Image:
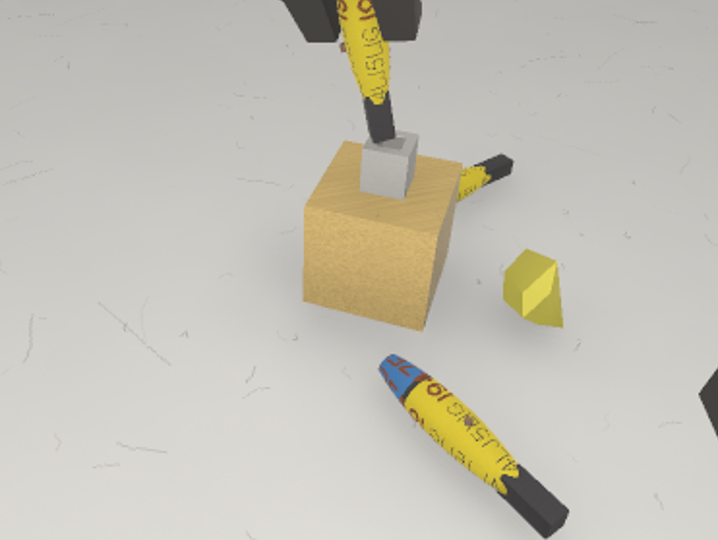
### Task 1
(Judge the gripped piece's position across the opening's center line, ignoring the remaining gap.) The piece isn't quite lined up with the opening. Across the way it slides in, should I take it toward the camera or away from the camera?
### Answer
away
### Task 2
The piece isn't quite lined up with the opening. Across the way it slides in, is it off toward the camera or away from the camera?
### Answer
toward
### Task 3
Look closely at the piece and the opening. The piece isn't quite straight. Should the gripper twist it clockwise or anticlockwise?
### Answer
clockwise
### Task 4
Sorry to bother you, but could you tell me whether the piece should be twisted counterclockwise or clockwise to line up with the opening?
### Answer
Clockwise
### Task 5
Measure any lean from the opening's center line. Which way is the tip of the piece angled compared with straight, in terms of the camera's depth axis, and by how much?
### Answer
Away from the camera, 5.7°
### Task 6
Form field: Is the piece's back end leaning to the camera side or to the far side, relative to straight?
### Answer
The back end leans 5.7° to the camera side.
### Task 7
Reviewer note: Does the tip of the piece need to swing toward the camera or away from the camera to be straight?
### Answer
The tip needs to swing 5.7° toward the camera.
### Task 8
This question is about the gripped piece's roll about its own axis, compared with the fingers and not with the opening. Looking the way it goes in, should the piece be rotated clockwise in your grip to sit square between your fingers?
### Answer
Yes
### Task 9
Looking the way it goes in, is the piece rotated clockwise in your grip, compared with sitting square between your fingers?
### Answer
No
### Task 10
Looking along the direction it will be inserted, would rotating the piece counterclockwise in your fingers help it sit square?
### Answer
No
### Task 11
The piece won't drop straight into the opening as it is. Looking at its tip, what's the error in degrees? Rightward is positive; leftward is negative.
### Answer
+11.8°
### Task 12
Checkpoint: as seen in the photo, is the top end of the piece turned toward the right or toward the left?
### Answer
left
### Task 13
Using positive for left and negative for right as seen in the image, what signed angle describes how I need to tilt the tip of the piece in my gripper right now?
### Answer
11.8°
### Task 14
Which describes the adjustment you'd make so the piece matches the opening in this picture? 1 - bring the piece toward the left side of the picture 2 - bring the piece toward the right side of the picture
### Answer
2
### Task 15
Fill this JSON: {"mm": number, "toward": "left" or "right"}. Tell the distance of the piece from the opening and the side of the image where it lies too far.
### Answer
{"mm": 2.9, "toward": "left"}
